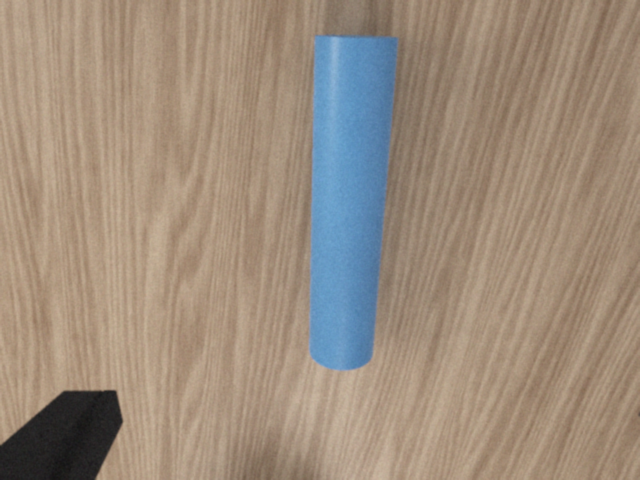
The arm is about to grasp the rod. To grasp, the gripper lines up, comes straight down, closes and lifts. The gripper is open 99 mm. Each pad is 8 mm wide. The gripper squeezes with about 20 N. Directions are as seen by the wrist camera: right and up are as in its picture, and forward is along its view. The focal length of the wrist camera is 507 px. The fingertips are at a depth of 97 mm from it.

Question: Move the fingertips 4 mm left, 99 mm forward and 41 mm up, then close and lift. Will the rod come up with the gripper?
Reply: Yes.
